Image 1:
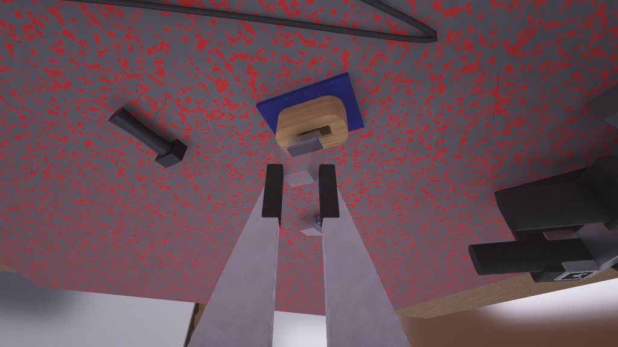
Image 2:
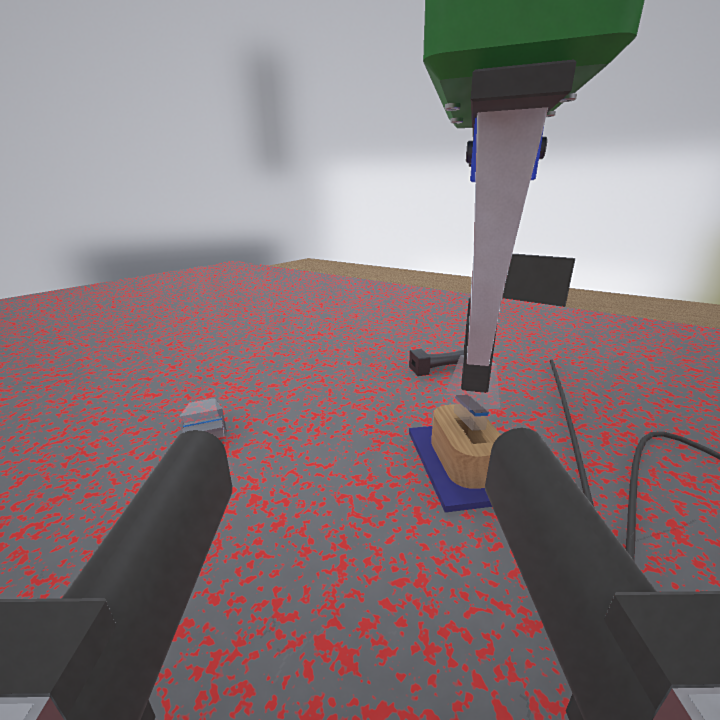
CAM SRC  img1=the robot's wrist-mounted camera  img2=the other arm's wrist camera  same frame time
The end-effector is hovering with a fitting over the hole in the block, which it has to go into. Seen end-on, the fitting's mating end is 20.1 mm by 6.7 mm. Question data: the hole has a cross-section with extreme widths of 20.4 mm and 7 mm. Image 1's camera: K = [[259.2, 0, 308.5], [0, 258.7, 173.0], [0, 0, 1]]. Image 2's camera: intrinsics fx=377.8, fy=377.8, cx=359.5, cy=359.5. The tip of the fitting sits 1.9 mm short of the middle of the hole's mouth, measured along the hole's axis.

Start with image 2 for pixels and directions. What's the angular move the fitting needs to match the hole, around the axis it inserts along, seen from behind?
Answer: 4 degrees clockwise
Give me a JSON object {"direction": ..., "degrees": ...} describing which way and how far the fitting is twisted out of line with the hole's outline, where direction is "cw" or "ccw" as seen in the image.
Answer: {"direction": "ccw", "degrees": 4}
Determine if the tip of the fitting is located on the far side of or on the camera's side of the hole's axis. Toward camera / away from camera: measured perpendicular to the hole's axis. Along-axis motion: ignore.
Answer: far side
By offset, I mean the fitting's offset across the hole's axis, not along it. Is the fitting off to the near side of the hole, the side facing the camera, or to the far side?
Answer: far
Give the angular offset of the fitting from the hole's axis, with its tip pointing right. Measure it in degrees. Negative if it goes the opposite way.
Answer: -1
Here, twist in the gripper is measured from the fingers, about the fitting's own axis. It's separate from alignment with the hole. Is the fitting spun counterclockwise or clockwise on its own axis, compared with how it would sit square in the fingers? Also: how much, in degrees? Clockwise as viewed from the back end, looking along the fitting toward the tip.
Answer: counterclockwise, 28°
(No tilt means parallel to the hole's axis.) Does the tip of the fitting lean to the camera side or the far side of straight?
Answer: It leans to the camera side, by 6°.
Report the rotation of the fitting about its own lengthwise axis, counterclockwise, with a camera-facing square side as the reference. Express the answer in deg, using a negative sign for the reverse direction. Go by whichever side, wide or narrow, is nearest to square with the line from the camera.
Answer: 32
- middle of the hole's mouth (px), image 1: (314, 134)
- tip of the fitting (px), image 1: (306, 138)
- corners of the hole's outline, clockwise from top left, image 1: (296, 135), (328, 126), (332, 134), (301, 142)
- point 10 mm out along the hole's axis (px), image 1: (314, 146)
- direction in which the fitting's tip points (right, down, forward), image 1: [0.12, -0.76, 0.64]
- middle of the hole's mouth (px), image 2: (471, 429)
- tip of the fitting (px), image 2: (468, 420)
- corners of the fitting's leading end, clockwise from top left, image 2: (454, 412), (465, 411), (484, 429), (472, 430)
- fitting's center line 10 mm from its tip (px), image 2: (471, 402)
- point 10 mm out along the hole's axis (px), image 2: (473, 411)
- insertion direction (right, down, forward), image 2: [0.01, 0.92, 0.40]
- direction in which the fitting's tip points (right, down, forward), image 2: [-0.04, 0.95, 0.32]
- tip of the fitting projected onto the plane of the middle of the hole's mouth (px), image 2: (468, 423)
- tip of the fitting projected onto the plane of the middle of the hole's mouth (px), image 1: (306, 136)
